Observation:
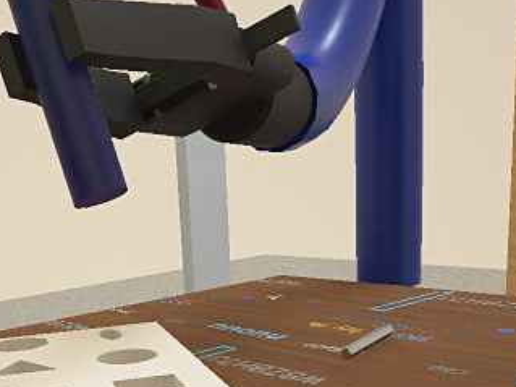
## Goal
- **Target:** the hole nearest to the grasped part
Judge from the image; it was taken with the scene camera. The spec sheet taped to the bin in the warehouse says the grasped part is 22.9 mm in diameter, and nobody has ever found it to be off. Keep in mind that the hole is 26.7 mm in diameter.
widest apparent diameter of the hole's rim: 63 px
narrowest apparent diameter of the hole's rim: 15 px
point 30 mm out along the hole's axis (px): (121, 286)
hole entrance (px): (127, 356)

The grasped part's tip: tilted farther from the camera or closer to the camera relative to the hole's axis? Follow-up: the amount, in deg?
13 deg closer

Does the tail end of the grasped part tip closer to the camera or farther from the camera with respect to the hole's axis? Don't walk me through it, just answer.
farther
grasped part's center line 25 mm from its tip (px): (82, 138)
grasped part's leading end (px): (101, 198)
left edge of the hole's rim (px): (95, 358)

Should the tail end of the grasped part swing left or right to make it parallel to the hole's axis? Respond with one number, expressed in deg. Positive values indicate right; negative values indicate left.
13
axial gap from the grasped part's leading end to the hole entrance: 65.9 mm

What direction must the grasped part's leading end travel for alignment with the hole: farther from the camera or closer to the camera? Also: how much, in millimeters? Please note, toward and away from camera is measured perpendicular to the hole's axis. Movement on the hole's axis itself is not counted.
Hard to tell from this view: somewhere between 9.0 mm closer and 4.0 mm farther. A closer look or another angle would help.
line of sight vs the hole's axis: 77 deg
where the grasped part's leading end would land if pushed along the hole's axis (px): (114, 356)
